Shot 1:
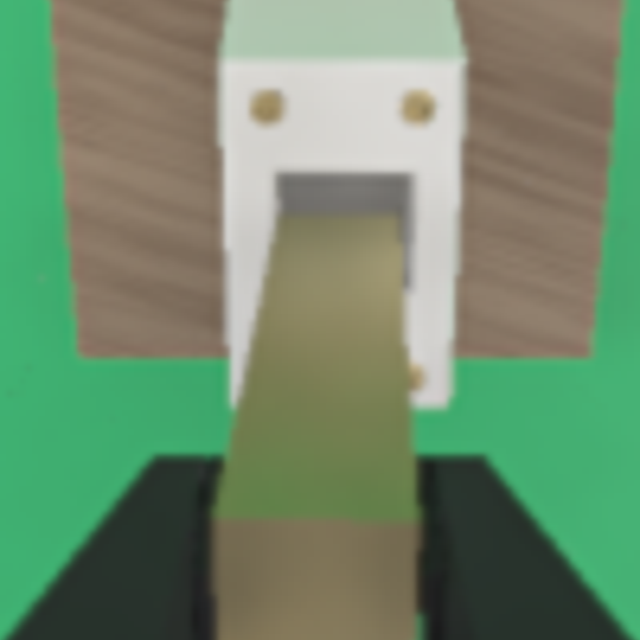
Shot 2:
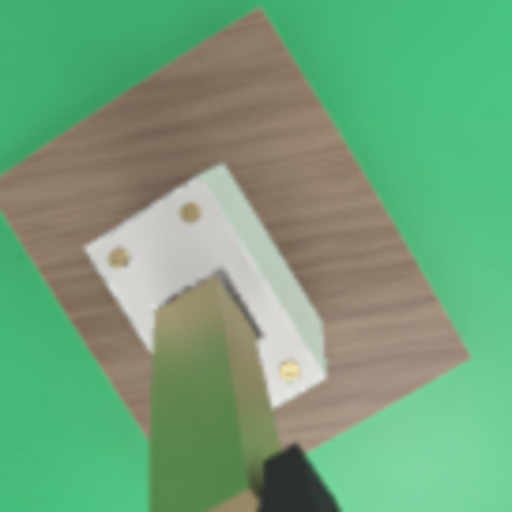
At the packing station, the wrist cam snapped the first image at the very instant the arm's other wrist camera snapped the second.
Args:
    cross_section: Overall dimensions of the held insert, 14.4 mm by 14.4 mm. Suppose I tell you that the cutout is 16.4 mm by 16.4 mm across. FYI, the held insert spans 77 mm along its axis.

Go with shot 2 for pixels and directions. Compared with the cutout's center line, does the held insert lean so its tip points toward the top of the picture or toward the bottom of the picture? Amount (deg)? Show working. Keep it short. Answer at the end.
Tip at (204, 321)
50 mm back along its center line: (217, 447)
If it were straight, that would be at (167, 394)
The difference has a component of 54.0 px toward the bottom of the picture
At about 6.49 px/mm, that's 54.0 / 6.49 = 8.3 mm
Its back end leans asin(8.3 / 50) = 10° that way, so its tip points toward the top of the picture
=> 10° up
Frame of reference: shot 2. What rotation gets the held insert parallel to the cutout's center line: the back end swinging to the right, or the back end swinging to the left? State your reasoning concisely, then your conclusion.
Tip at (204, 321)
50 mm back along its center line: (217, 447)
If it were straight, that would be at (167, 394)
The difference has a component of 48.3 px to the right
At about 6.81 px/mm, that's 48.3 / 6.81 = 7.1 mm
Its back end leans asin(7.1 / 50) = 8° that way, so its tip points to the left
=> left
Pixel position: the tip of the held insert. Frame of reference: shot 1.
(337, 272)
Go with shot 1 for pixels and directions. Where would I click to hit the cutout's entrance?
(344, 234)
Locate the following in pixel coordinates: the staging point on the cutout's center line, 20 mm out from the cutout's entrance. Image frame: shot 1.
(347, 322)
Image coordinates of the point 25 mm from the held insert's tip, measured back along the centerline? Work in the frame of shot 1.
(332, 348)
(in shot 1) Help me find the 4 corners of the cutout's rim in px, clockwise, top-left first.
(276, 174), (413, 174), (409, 291), (277, 291)
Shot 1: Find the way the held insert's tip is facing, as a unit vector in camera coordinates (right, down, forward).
[0.03, -0.22, 0.97]
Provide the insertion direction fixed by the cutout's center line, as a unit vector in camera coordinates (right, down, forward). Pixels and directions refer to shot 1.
[0.00, -0.43, 0.90]
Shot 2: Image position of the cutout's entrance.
(208, 322)
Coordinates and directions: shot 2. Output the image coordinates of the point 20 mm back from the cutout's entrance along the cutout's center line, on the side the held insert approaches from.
(197, 345)
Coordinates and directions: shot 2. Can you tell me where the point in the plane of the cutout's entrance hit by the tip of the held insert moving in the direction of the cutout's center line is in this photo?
(208, 314)
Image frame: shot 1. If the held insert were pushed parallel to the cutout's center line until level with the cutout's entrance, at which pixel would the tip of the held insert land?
(337, 243)
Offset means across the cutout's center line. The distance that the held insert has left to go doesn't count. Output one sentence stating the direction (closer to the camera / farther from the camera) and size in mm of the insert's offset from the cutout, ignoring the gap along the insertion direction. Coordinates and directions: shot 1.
The insert is 1.4 mm farther from the camera.
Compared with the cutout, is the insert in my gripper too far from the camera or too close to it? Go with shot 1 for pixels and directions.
It's too far from the camera.
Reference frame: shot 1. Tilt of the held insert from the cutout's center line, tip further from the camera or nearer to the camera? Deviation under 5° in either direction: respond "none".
further
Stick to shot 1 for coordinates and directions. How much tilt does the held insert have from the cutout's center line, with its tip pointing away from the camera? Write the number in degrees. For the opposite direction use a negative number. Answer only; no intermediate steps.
13
